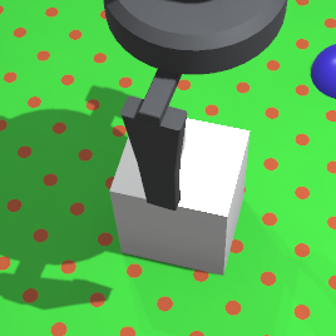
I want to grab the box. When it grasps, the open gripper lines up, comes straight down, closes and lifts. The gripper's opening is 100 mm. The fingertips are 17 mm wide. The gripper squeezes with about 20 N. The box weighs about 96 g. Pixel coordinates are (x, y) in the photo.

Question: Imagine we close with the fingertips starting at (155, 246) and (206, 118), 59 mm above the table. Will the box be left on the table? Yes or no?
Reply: No
